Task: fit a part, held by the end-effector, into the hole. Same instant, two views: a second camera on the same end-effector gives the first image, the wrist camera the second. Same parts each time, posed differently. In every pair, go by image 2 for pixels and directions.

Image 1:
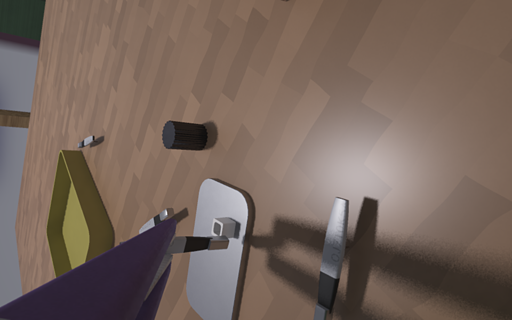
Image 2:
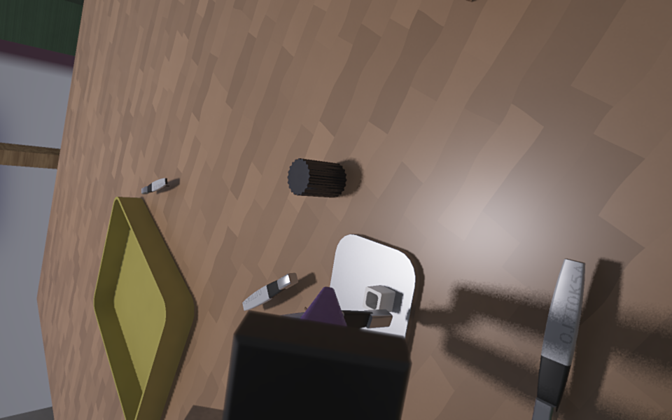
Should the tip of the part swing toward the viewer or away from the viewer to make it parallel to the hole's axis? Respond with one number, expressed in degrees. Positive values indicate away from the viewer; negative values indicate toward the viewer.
5

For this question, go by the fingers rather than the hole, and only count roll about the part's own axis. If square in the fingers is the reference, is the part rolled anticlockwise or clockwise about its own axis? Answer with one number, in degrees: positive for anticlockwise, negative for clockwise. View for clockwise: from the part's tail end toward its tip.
-8

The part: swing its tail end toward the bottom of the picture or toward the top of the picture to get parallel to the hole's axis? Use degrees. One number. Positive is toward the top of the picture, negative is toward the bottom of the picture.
-5

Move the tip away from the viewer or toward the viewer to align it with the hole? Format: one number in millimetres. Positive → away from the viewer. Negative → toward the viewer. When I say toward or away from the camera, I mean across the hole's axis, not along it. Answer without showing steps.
7.2

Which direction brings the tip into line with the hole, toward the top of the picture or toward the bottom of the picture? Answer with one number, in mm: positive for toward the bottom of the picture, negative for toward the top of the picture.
-7.8
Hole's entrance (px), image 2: (371, 300)

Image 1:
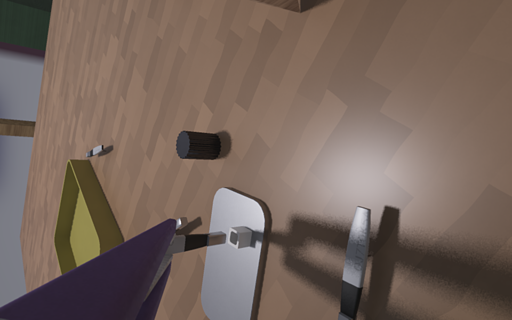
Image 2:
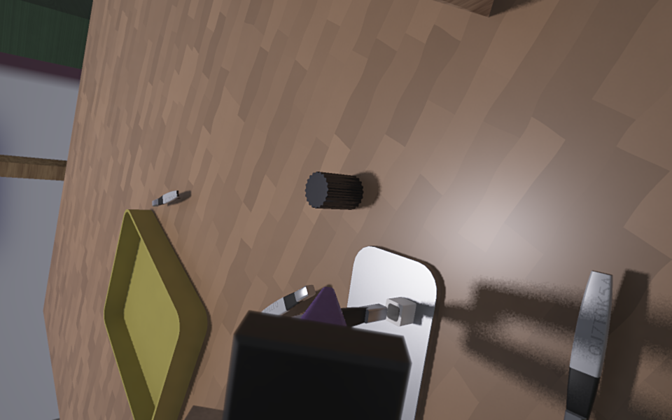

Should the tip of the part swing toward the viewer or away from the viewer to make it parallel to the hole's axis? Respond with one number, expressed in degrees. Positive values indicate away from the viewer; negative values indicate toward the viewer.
0

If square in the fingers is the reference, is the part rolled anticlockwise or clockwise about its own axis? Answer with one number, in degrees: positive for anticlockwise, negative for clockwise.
4

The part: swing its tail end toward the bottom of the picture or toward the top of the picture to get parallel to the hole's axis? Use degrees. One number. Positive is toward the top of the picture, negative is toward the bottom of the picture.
0

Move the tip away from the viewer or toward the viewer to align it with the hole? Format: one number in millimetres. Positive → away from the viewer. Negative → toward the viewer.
1.3

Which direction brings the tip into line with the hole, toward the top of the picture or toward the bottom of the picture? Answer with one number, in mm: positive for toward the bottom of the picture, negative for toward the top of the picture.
1.1
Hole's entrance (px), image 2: (392, 312)
